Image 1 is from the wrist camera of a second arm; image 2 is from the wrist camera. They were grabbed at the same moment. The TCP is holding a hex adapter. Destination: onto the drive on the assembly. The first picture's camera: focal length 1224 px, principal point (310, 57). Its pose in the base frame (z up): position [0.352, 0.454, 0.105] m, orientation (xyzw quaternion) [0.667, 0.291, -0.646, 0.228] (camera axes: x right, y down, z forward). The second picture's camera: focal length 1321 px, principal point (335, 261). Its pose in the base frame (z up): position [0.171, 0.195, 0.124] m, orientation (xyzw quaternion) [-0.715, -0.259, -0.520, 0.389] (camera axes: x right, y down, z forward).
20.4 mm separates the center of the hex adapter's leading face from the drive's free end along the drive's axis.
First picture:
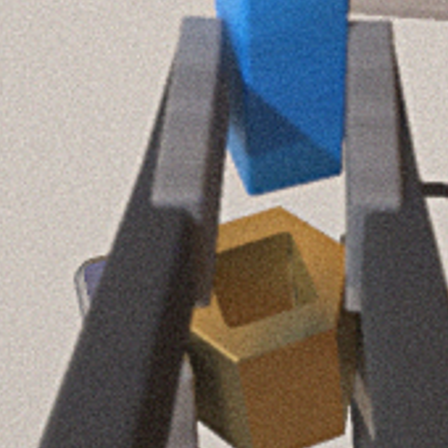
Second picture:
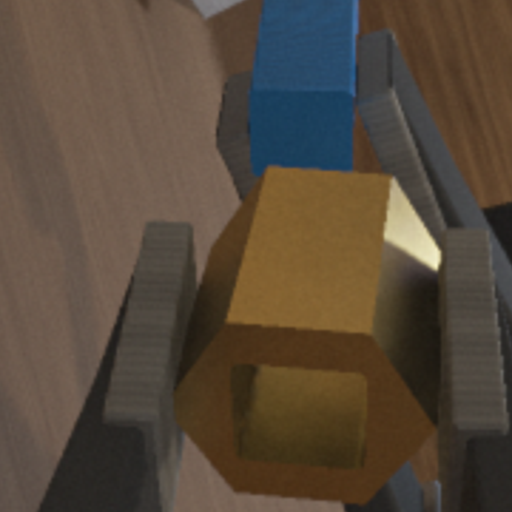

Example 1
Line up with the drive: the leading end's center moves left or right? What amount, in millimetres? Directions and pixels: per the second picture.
Left, 4 mm
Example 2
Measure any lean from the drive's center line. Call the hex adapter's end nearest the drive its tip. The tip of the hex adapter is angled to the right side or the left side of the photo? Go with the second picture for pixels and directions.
It is angled to the right side.
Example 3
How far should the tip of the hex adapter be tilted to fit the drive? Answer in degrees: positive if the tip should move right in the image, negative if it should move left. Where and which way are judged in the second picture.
-5°
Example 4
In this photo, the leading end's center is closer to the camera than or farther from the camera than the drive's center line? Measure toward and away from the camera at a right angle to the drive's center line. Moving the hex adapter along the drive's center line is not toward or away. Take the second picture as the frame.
Farther
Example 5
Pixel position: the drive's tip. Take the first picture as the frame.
(281, 152)
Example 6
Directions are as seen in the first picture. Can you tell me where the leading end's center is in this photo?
(259, 278)
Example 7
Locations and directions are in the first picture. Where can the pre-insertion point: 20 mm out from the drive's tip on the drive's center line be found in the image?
(282, 255)
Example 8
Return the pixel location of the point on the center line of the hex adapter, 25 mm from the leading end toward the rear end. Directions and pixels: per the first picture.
(275, 381)
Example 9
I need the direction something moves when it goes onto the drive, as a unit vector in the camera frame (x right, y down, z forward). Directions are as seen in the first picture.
[0.01, -0.76, -0.65]
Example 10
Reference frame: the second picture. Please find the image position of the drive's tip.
(301, 135)
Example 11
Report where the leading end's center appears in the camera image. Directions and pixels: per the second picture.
(329, 254)
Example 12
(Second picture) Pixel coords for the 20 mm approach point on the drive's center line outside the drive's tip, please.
(292, 233)
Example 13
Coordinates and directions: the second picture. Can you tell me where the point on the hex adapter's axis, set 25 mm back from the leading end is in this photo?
(300, 411)
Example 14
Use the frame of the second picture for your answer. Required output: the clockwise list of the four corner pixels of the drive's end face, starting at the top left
(248, 89), (353, 91), (351, 178), (251, 176)
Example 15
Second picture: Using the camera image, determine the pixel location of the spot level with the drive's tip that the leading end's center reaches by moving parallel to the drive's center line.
(334, 153)
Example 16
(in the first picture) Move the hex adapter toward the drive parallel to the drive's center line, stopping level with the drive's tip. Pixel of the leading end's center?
(257, 173)
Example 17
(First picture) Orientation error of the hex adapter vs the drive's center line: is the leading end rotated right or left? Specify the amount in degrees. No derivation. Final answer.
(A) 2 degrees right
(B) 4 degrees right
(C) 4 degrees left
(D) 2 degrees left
C
